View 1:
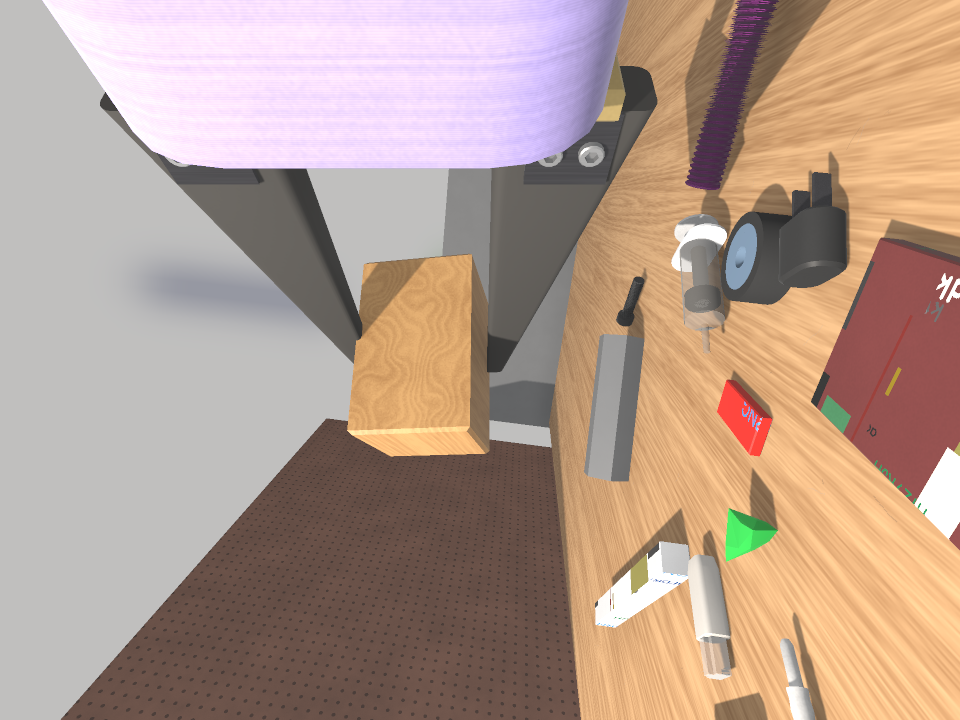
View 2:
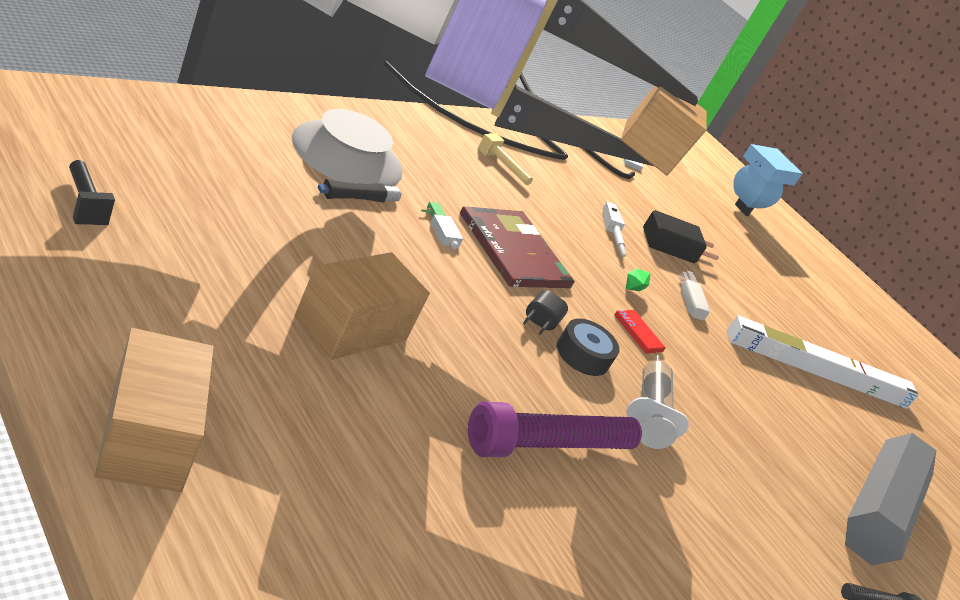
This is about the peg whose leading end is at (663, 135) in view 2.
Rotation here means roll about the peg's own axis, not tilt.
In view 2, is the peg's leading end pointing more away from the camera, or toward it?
toward
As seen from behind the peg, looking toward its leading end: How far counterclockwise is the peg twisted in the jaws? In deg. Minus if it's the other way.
+10
